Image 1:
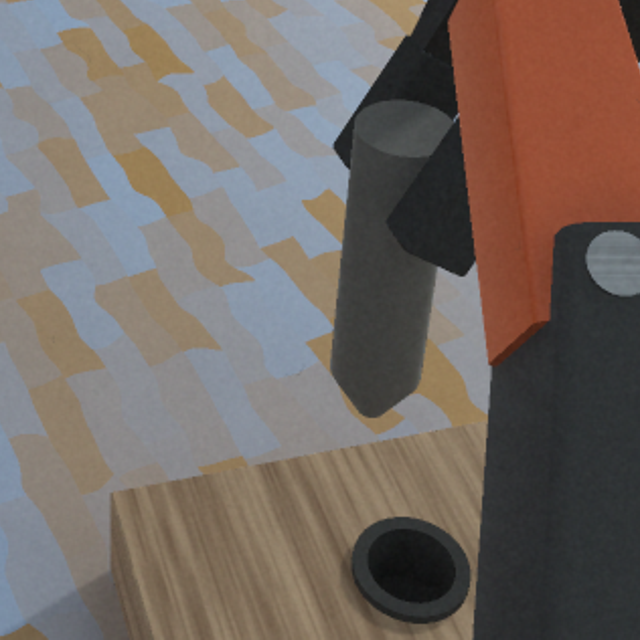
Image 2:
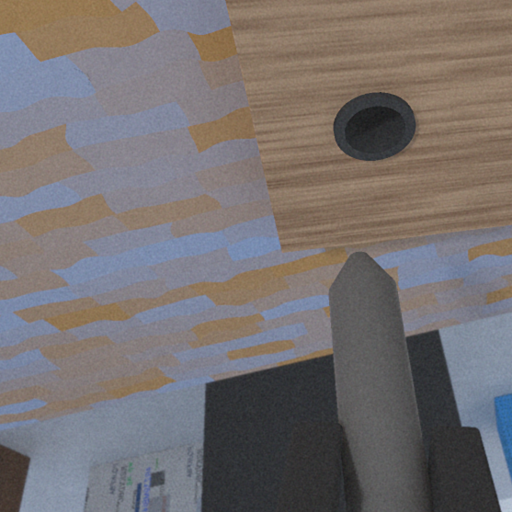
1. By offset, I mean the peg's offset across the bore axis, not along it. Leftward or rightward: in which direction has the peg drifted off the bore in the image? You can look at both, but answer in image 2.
Leftward
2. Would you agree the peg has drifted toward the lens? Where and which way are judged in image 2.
No
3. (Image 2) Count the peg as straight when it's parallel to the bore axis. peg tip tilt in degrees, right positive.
2
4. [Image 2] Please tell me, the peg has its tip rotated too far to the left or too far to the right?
Too far to the right.
